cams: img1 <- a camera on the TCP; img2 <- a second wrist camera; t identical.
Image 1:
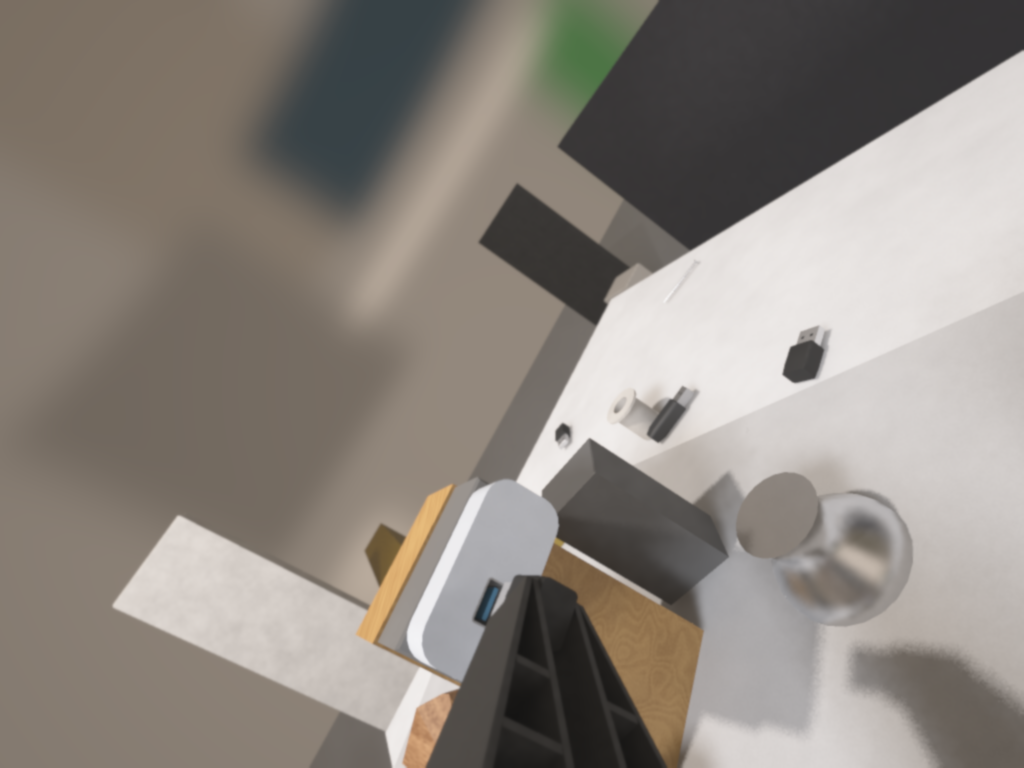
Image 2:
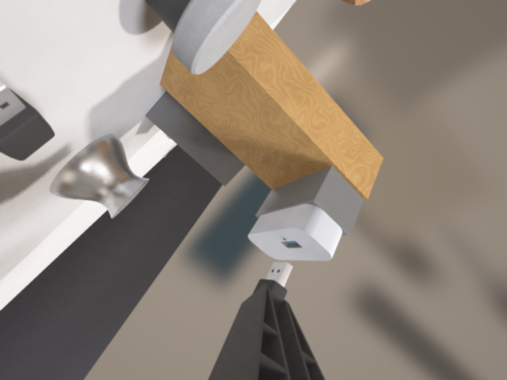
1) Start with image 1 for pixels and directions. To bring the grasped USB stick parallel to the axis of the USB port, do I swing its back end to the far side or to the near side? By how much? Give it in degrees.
2° to the far side
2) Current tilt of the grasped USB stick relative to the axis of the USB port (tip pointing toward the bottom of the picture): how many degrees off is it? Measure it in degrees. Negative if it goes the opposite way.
-1
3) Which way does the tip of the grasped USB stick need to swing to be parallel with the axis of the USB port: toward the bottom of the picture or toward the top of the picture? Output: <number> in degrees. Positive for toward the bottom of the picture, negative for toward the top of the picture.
1
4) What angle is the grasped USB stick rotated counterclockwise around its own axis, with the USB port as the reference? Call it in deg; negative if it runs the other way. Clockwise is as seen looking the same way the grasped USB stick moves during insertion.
0
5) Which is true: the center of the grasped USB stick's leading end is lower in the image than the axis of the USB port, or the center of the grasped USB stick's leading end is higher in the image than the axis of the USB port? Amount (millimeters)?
0.4 mm lower
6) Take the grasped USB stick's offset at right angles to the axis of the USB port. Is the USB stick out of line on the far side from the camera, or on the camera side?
On the camera side, 0.7 mm.
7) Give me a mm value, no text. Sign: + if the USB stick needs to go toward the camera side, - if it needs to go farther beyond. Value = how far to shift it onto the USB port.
-0.7
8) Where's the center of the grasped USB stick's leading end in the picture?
(502, 605)
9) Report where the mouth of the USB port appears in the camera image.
(488, 602)
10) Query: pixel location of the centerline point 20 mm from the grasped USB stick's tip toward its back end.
(533, 610)
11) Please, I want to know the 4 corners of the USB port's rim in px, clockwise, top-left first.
(490, 578), (503, 586), (487, 627), (472, 619)
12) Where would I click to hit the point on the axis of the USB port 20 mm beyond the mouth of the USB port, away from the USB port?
(517, 605)
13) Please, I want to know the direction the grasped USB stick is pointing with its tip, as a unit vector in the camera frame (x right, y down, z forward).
[-0.39, 0.32, 0.87]
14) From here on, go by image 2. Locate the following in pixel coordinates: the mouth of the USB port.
(291, 244)
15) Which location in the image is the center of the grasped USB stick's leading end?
(283, 263)
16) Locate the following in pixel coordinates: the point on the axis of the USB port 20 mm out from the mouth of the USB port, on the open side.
(275, 276)
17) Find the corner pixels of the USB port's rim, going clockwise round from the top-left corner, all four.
(281, 242), (295, 241), (301, 247), (287, 247)
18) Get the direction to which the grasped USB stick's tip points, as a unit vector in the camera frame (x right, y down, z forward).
[0.47, -0.73, 0.50]
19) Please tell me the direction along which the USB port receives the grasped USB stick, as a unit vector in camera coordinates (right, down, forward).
[0.50, -0.72, 0.48]
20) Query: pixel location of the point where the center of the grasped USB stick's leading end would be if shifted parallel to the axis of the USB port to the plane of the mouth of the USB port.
(292, 245)
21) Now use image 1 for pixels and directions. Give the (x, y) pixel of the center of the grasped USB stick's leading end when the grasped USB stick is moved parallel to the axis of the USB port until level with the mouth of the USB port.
(486, 603)
